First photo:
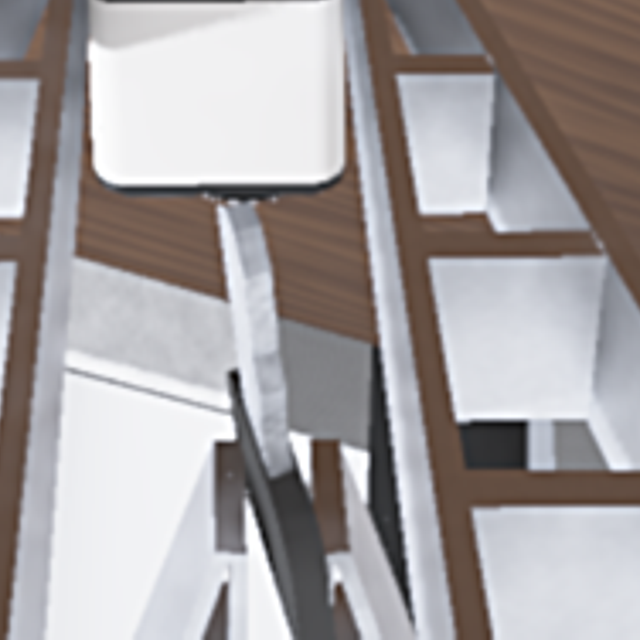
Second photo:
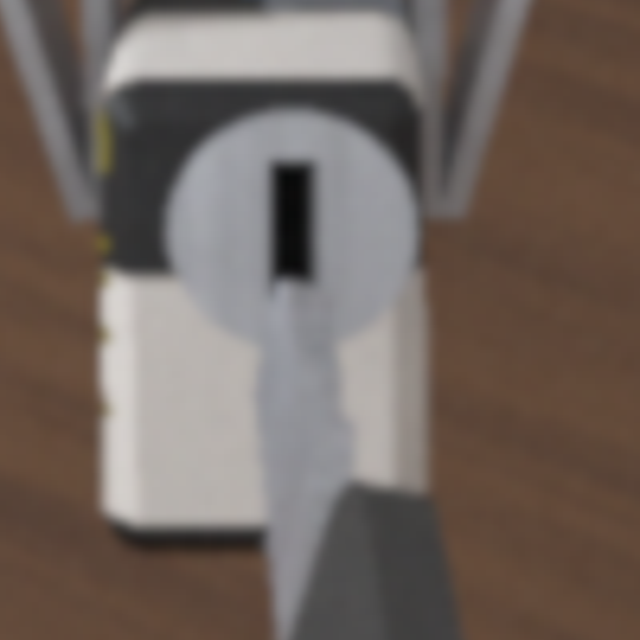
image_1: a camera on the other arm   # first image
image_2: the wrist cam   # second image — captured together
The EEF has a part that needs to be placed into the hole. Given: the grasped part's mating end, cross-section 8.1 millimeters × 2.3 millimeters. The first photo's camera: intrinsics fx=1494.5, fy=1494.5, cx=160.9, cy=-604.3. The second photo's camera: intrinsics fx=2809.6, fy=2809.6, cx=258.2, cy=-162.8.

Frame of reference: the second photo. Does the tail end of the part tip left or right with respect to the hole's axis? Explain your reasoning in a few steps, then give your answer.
Tip at (290, 307)
20 mm back along its center line: (319, 521)
If it were straight, that would be at (285, 454)
The difference has a component of 36.8 px right
At about 21.42 px/mm, that's 36.8 / 21.42 = 1.7 mm
Its tail end leans asin(1.7 / 20) = 5° that way, so its tip points left
Answer: Right
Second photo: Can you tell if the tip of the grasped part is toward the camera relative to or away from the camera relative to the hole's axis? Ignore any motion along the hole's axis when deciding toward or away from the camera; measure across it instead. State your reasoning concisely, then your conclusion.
The second photo: tip at (290, 307), hole at (292, 232)
The first photo: tip at (242, 216), hole at (241, 135)
Let g be the gap along the axis, d the offset away from the second photo's camera, and s the offset to the right in the second photo
s ≈ 0.0 mm
In the second photo it looks 4.0 mm out along the axis: 0.31 g + 0.95 d = 4.0
In the first photo it looks 5.9 mm out along the axis: 0.78 g - 0.62 d - 0.04 s = 5.9
Solving: g = 8.7 mm, d = 1.4 mm
Answer: Away
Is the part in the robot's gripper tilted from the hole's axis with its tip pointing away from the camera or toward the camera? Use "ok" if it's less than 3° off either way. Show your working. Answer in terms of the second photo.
Tip at (290, 307)
20 mm back along its center line: (319, 521)
If it were straight, that would be at (285, 454)
The difference has a component of 69.4 px away from the camera
At about 20.19 px/mm, that's 69.4 / 20.19 = 3.4 mm
Its tail end leans asin(3.4 / 20) = 10° that way, so its tip points toward the camera
Answer: Toward
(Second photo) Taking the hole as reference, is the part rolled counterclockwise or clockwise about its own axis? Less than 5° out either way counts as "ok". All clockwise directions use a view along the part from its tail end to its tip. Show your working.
Across its tip, its midline runs from (270, 302) to (310, 311)
Matched to the hole, that would run from (269, 307) to (311, 306)
So it's rolled about 16° clockwise
Answer: Clockwise
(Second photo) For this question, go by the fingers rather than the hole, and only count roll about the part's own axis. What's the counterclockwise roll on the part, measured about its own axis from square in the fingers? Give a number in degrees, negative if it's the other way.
-16
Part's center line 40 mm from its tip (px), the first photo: (282, 528)
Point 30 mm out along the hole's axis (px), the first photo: (248, 449)
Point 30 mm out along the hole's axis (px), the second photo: (285, 438)
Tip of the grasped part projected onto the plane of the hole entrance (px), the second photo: (292, 255)
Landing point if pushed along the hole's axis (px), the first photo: (240, 123)
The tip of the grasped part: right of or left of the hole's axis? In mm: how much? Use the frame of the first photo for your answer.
Left, 0.1 mm
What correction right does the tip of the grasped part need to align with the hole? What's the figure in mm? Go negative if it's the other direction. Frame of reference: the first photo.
0.1
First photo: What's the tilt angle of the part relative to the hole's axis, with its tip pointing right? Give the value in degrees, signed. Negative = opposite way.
-4
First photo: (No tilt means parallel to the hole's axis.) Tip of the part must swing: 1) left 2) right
2
